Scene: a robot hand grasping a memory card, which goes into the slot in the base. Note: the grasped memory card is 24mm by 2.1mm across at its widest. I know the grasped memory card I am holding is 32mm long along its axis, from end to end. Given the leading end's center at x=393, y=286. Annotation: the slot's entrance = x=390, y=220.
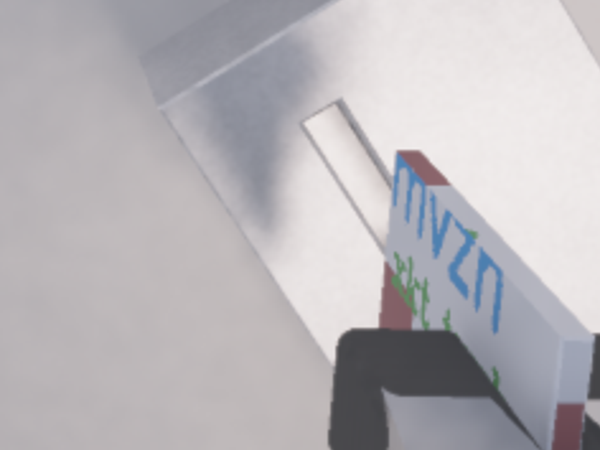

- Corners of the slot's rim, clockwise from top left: x=305, y=124, x=339, y=103, x=472, y=312, x=439, y=332
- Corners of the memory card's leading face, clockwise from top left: x=394, y=149, x=419, y=149, x=393, y=419, x=368, y=418
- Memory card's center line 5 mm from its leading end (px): x=413, y=314
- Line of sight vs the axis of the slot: 28 degrees
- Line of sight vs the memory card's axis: 31 degrees
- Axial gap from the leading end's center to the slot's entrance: 18.5 mm
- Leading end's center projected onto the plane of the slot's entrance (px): x=338, y=197
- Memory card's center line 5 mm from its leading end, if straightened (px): x=411, y=315
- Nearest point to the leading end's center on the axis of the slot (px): x=453, y=312

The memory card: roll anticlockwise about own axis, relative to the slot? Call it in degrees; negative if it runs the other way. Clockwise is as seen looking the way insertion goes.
-35

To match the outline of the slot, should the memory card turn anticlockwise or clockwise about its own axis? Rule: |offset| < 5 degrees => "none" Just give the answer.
Anticlockwise

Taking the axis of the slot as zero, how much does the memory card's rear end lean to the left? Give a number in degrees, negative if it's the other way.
-1

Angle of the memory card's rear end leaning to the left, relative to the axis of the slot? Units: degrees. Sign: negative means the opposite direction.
-1

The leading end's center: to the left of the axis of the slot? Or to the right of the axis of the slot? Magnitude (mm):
5.1 mm left

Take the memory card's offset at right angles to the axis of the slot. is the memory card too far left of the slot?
yes

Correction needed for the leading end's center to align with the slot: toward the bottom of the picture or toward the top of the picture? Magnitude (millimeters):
2.3 mm down
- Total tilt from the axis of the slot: 2 degrees
